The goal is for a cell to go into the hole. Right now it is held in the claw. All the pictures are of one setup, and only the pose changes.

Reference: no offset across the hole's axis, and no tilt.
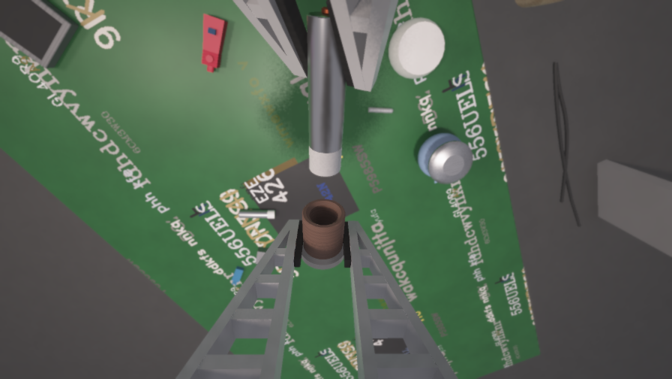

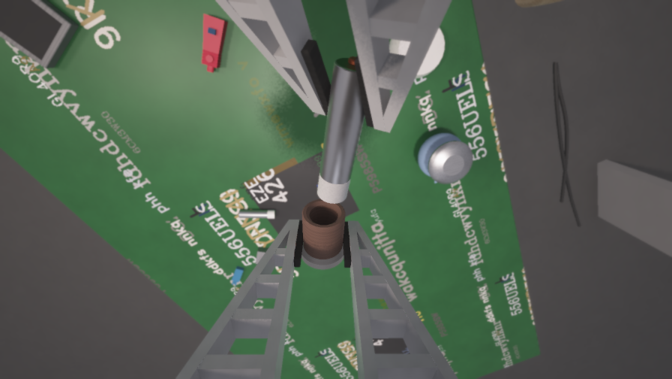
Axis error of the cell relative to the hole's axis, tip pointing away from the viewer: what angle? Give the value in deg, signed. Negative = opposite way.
3
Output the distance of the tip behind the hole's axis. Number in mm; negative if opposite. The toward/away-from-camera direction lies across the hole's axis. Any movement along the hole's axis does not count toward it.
-1.8

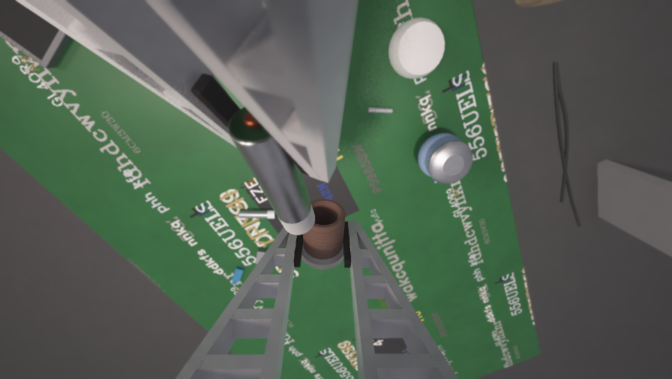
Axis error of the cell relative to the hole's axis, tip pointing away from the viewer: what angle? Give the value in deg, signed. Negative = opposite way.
20
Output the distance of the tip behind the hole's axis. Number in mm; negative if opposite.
-12.8

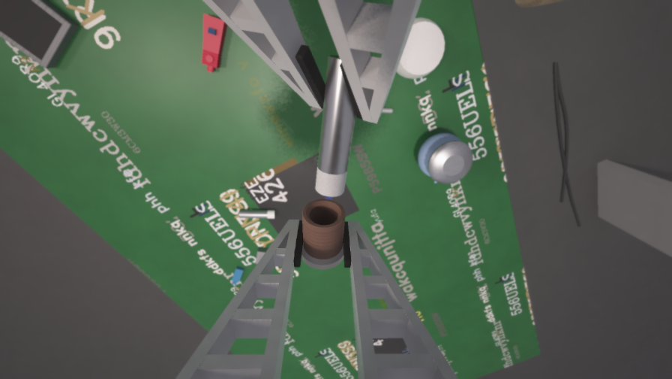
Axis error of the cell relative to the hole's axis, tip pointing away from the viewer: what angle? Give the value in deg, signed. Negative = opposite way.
-9
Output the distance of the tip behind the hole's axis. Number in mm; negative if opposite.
1.4

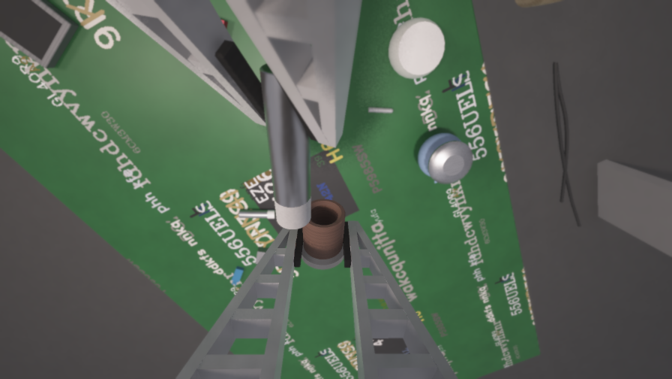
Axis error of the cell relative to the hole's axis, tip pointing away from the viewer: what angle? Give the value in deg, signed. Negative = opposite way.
0
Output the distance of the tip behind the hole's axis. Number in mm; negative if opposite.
-14.7

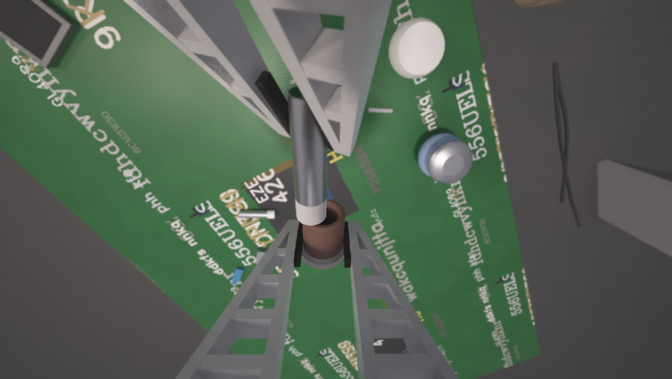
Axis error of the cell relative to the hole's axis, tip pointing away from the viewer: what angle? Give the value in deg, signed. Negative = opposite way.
1
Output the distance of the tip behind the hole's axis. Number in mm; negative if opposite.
-5.9

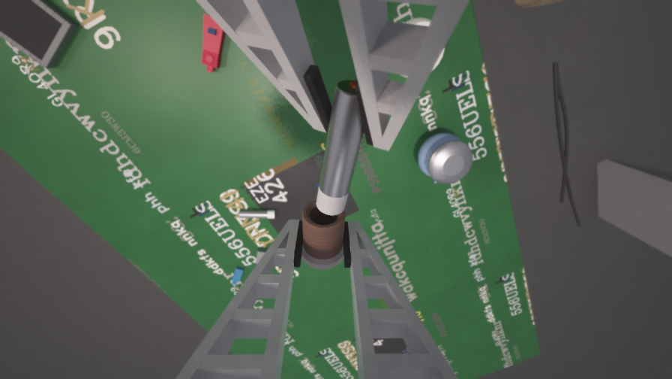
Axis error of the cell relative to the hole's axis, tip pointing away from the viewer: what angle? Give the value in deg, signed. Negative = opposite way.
4
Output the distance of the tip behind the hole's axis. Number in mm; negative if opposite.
-1.9

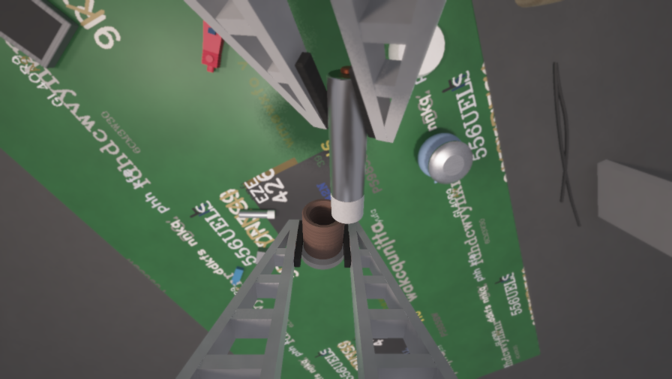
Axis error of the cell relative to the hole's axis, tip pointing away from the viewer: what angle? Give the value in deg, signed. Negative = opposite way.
-2
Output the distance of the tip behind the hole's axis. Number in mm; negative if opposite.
-10.1
